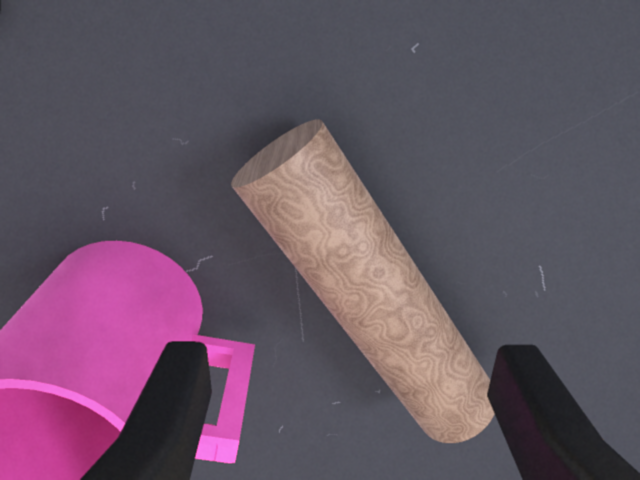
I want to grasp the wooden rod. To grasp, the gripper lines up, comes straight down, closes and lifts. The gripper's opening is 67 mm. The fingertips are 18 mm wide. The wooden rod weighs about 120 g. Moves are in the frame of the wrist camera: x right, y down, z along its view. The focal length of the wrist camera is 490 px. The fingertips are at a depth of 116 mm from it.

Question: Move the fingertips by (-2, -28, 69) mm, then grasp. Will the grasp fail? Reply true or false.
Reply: true
